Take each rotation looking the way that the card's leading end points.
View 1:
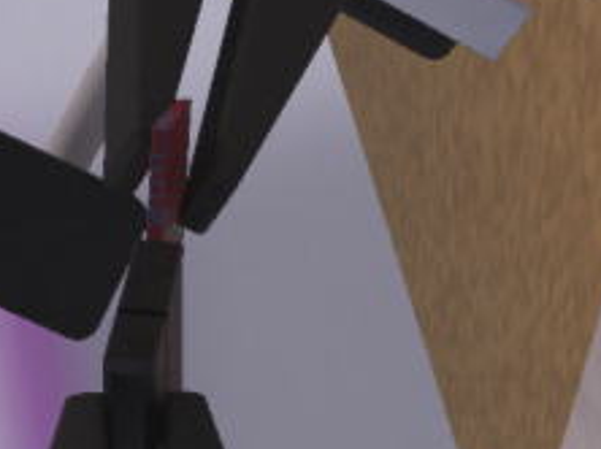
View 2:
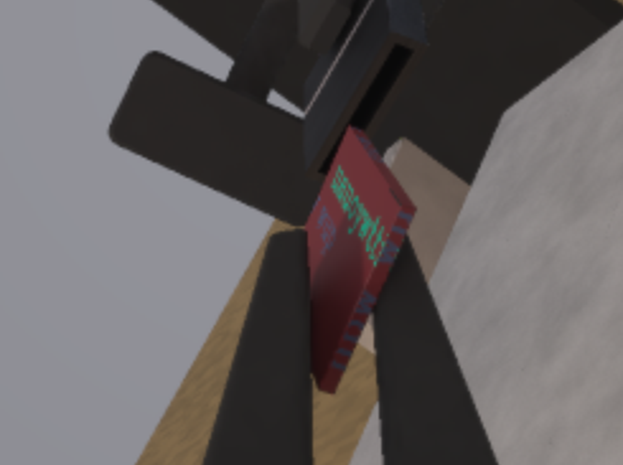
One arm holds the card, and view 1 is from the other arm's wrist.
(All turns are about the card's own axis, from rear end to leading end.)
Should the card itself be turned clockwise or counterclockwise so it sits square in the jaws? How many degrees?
26° counterclockwise
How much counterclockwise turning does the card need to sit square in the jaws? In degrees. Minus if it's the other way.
+26
